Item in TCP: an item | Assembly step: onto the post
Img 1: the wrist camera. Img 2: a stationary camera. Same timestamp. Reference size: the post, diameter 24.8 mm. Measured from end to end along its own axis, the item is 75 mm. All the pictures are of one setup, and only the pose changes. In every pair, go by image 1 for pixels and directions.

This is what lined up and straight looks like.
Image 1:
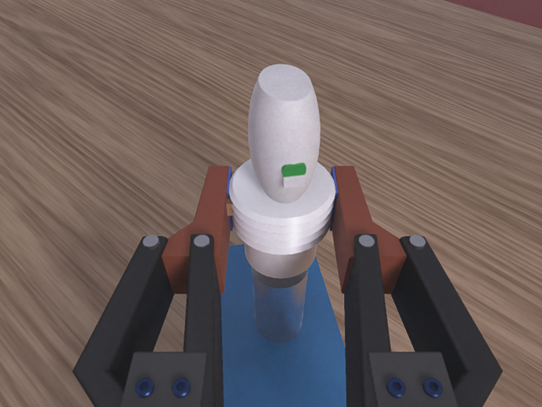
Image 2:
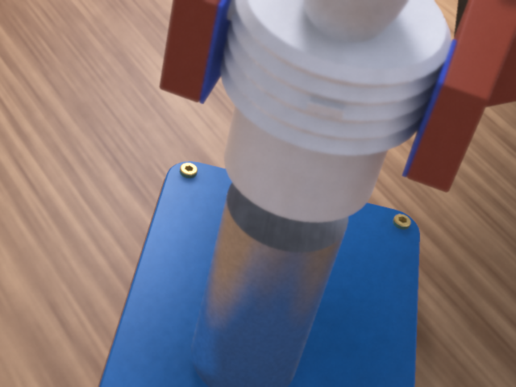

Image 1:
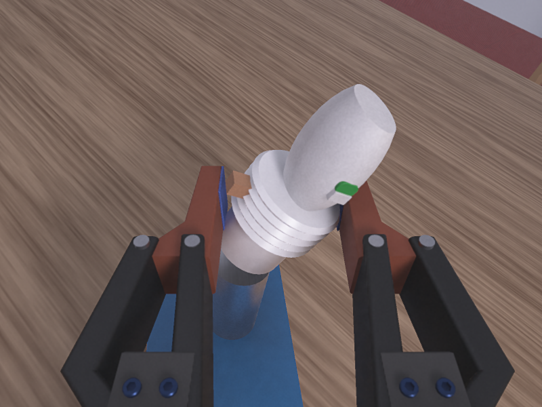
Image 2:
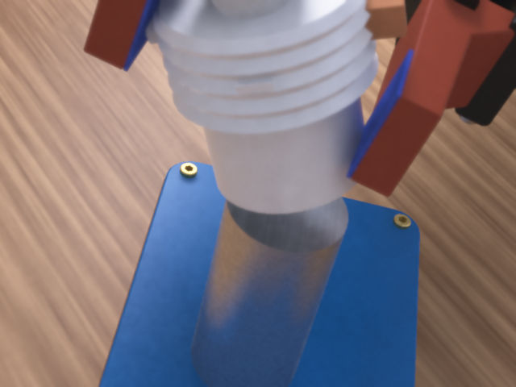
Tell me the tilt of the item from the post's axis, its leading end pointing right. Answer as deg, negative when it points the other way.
-22

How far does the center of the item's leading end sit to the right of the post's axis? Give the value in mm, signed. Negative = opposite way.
1.2

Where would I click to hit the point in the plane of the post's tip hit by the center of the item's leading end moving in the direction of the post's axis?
[245, 258]

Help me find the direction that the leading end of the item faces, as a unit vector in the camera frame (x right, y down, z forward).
[-0.52, 0.58, 0.62]

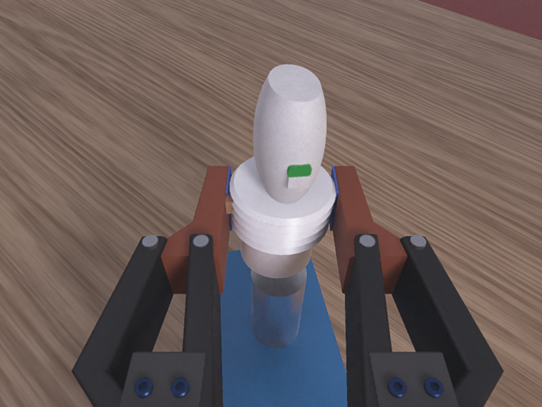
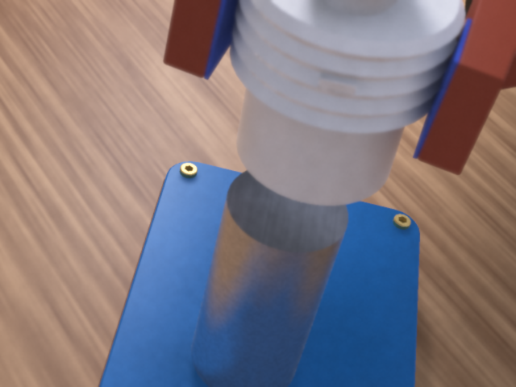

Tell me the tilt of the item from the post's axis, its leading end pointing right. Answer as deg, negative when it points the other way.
-2

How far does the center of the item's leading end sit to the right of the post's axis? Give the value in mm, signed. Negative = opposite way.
-1.9

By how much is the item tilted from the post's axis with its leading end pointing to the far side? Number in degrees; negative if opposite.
0

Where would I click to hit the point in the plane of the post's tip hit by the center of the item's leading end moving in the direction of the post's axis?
[274, 271]

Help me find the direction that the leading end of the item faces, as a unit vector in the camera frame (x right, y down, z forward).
[-0.06, 0.70, 0.71]
